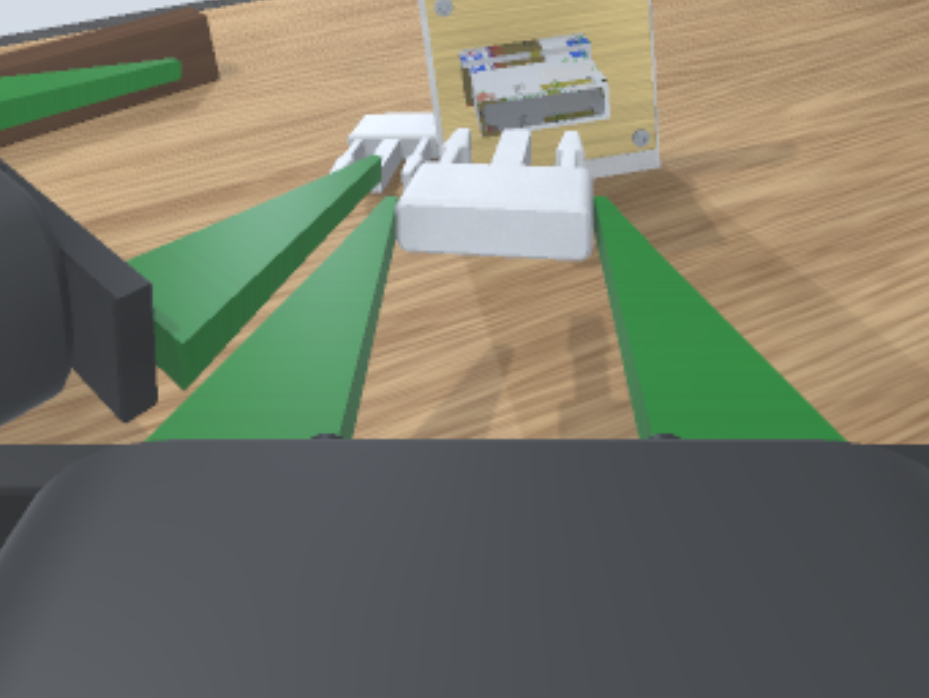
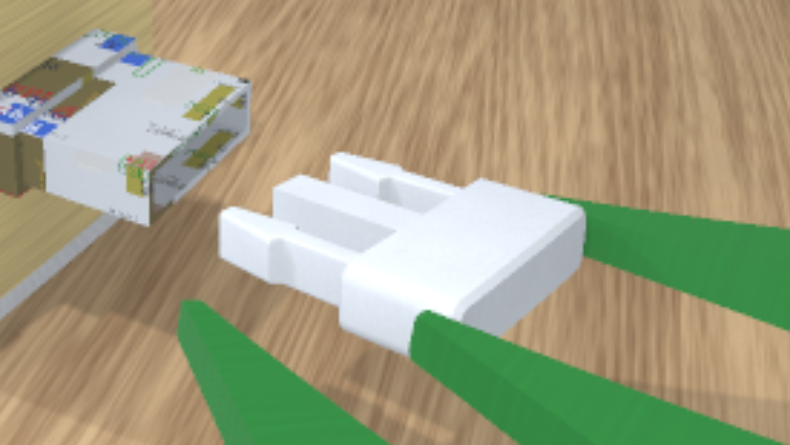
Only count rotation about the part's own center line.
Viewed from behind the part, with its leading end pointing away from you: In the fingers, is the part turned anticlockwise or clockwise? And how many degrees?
Anticlockwise, 1°
